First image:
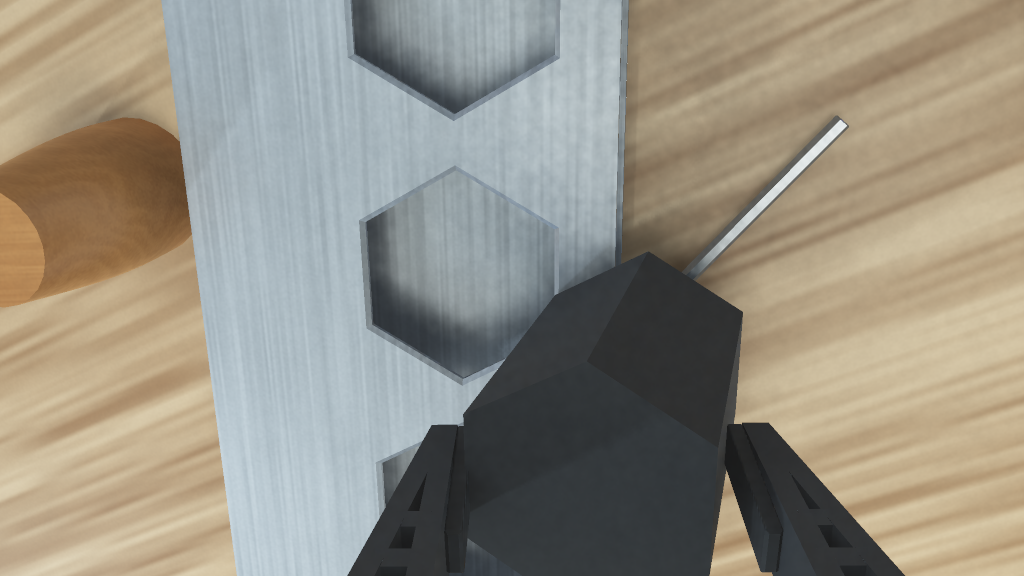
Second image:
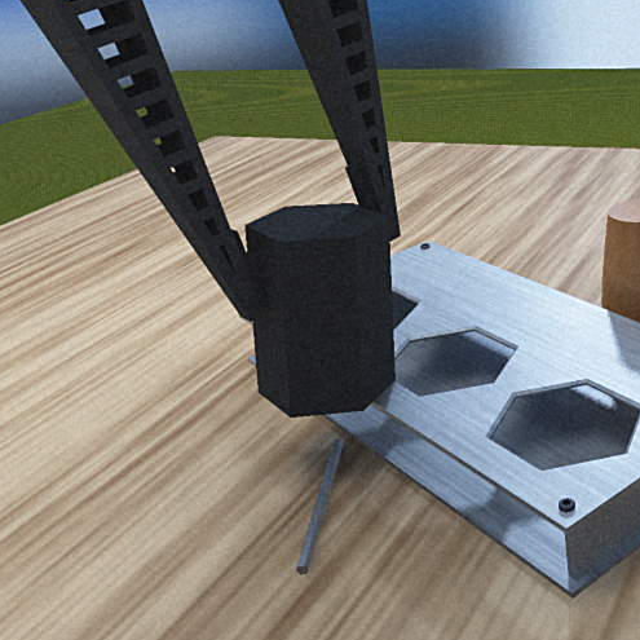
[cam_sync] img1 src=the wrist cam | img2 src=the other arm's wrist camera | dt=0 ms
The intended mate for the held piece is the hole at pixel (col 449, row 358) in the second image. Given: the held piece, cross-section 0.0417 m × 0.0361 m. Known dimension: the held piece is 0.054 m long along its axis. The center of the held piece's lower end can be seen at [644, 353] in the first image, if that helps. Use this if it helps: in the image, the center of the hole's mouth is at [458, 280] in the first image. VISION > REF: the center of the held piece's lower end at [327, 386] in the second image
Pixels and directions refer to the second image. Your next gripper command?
Swing the held piece's tail end 6° left and 3° toward the camera, pivoting on its leading end. Shift the held piece 38.8 mm right and 7.4 mm away from the camera. Then guide it straight in.
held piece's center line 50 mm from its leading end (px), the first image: [589, 482]
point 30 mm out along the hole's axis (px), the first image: [417, 336]
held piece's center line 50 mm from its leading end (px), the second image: [318, 232]
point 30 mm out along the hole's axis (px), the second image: [438, 274]
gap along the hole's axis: 2.2 mm
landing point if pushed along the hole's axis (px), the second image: [329, 392]
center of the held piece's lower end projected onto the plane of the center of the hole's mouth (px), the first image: [644, 348]
